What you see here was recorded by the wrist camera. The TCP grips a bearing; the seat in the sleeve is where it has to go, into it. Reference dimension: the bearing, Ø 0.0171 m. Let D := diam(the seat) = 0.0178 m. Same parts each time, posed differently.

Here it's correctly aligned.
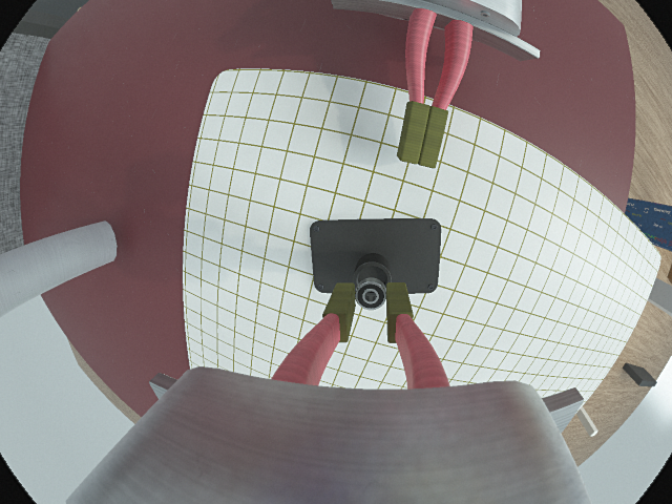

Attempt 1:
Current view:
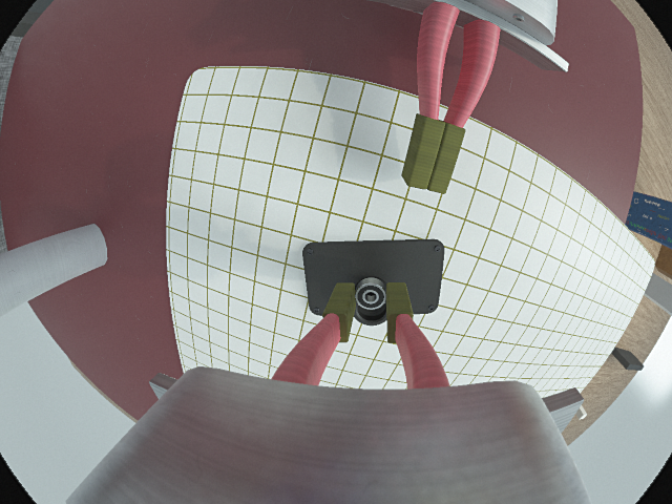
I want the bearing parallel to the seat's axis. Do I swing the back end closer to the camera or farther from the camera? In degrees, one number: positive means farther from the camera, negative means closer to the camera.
-3

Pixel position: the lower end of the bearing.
(371, 291)

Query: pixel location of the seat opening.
(372, 309)

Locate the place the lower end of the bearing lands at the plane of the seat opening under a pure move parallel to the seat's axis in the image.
(371, 289)

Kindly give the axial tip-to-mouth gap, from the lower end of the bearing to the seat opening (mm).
2 mm

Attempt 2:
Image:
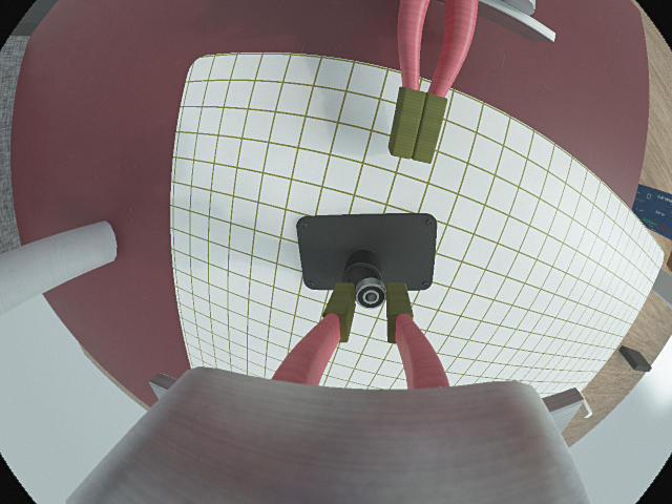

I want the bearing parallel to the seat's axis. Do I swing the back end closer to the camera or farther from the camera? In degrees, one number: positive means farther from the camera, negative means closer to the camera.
-3

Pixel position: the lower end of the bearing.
(370, 290)

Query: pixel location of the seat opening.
(362, 281)

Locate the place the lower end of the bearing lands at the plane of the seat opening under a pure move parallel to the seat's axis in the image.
(371, 282)

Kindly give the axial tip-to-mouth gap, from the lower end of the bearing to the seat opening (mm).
10 mm

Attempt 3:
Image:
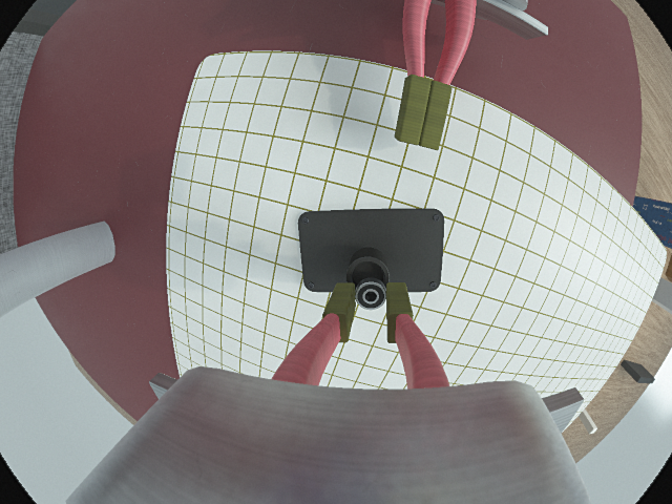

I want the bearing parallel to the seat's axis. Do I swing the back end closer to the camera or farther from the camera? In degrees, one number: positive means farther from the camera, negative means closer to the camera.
-1

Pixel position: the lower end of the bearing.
(370, 291)

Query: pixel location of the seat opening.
(367, 278)

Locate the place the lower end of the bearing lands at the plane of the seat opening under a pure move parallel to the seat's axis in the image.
(370, 290)

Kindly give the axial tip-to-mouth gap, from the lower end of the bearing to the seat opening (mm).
1 mm

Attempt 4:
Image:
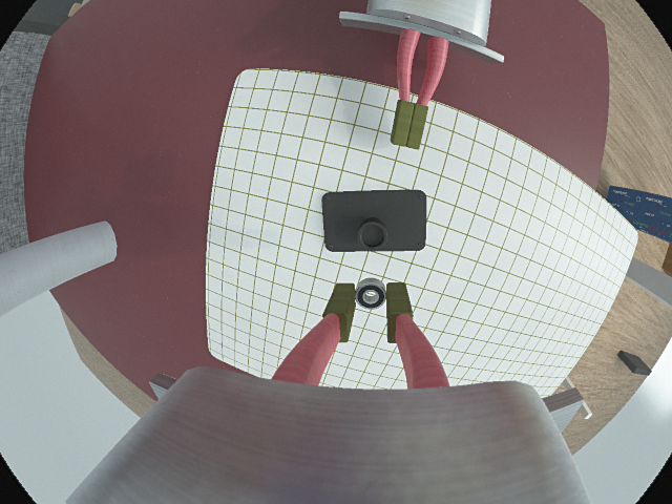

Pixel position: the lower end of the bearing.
(371, 291)

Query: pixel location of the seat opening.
(372, 236)

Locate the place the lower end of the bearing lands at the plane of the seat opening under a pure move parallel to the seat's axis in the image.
(373, 254)

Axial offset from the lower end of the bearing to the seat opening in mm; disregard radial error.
Hard to tell from nearly end-on: about 61 to 81 mm. A side view would settle it.

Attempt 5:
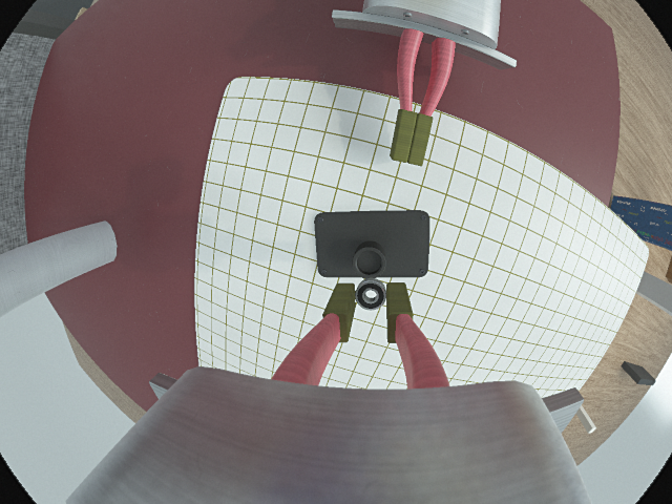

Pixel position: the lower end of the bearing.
(371, 292)

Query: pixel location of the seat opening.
(369, 263)

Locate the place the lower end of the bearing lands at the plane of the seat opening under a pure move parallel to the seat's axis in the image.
(373, 268)

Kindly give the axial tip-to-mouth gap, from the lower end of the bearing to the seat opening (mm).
41 mm

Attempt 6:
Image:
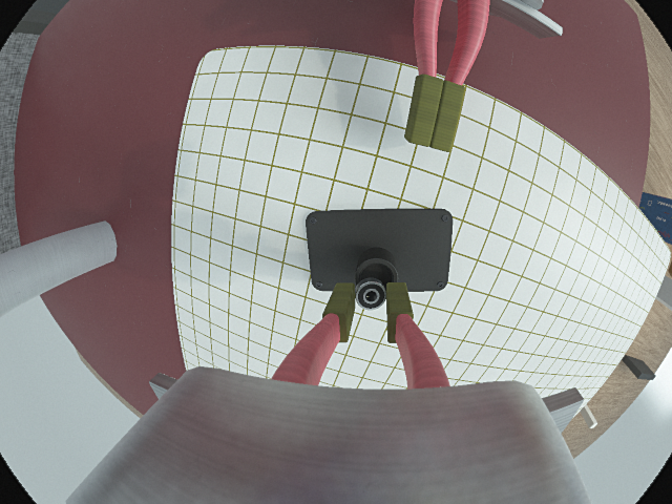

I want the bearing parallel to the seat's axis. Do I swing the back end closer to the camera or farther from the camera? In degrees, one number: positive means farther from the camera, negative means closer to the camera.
4

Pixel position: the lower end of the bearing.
(369, 291)

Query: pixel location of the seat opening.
(376, 279)

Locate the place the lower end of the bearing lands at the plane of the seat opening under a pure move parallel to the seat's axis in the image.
(370, 290)

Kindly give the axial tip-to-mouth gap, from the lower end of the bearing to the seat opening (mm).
2 mm
